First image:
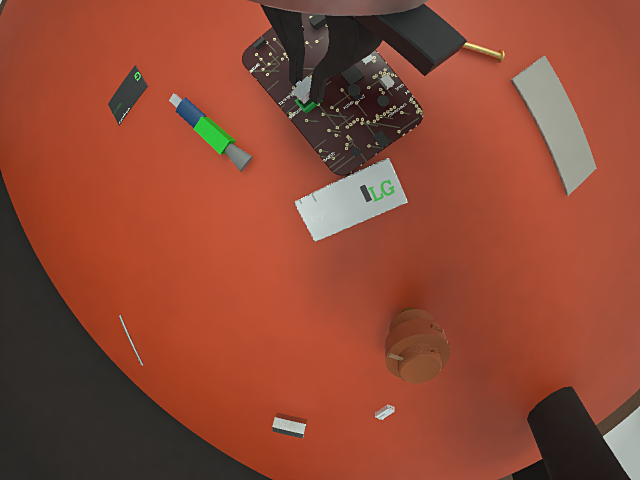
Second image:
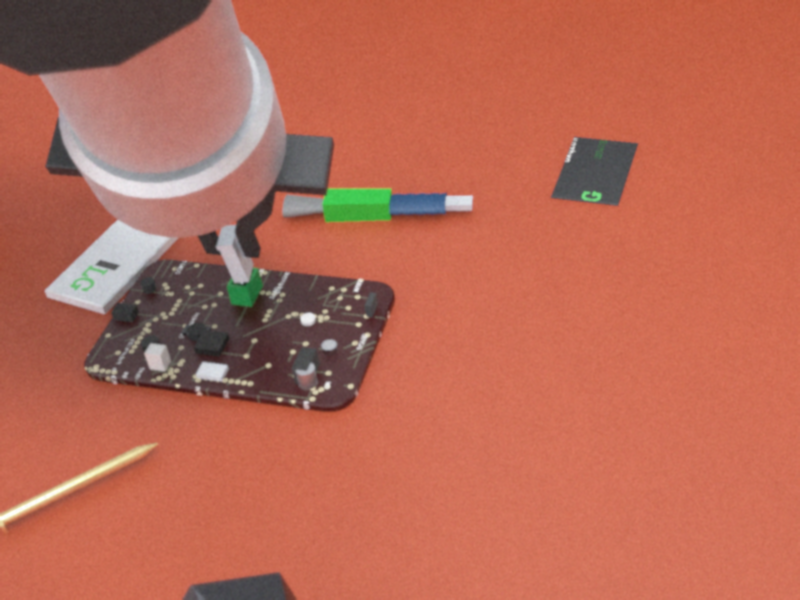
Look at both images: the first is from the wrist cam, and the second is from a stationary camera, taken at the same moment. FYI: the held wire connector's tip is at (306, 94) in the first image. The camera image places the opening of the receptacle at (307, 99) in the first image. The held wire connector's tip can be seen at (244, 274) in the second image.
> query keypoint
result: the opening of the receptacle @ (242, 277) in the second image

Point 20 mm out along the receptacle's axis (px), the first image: (299, 93)
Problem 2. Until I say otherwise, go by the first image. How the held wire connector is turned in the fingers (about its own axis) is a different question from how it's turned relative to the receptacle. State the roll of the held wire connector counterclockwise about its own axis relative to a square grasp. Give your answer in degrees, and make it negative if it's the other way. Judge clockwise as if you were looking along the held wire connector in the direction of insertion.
1
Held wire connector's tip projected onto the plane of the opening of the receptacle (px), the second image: (245, 280)
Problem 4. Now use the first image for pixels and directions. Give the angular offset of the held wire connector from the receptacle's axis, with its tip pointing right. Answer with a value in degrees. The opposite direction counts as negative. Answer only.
-8
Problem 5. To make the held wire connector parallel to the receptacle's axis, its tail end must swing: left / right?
Left
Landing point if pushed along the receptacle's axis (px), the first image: (307, 95)
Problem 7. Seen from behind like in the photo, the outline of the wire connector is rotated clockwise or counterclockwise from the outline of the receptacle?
counterclockwise
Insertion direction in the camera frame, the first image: [0.15, -0.35, 0.92]
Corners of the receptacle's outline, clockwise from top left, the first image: (297, 100), (310, 90), (317, 98), (304, 108)
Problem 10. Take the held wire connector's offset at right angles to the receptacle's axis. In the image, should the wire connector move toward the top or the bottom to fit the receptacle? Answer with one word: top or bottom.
bottom
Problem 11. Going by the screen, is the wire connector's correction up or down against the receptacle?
The correction is down on the screen.
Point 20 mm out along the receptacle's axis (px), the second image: (232, 234)
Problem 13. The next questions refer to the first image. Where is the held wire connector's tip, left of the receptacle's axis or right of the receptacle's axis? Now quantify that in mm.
0.0 mm
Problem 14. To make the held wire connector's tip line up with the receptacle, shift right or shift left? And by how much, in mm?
0.0 mm
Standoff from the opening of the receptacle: 2.9 mm
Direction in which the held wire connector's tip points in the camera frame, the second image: [0.22, 0.68, 0.70]
